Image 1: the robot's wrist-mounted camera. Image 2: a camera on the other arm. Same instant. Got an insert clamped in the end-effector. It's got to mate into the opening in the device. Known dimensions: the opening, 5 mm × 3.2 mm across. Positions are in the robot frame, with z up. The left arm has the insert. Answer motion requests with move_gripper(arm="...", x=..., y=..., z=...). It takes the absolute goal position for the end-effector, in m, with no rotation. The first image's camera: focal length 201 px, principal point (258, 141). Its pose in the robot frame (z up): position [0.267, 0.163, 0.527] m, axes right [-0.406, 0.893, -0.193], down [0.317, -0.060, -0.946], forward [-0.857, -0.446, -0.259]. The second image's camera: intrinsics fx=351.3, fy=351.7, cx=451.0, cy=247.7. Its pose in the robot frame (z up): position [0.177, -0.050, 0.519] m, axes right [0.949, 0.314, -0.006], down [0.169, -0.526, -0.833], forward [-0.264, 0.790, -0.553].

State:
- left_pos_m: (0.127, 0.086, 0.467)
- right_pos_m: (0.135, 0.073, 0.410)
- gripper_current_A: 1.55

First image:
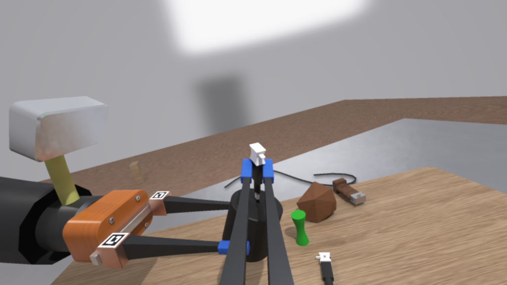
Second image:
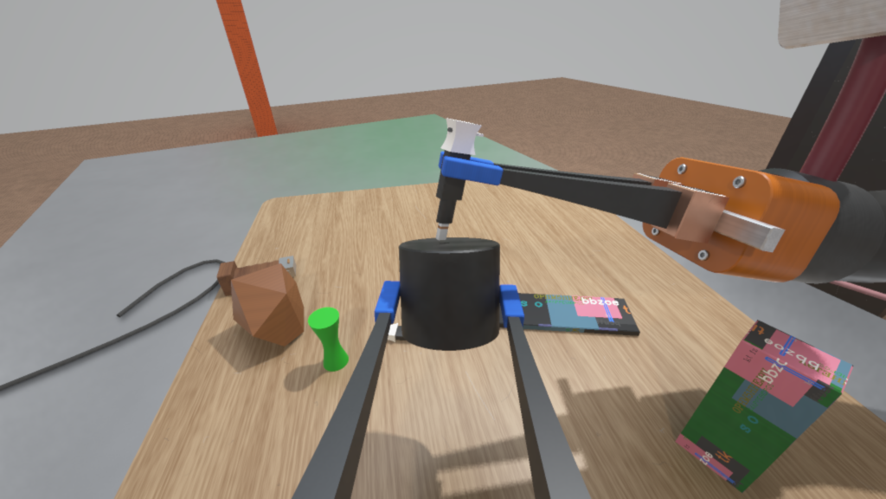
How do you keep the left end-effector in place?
move_gripper(arm="left", x=0.127, y=0.086, z=0.467)
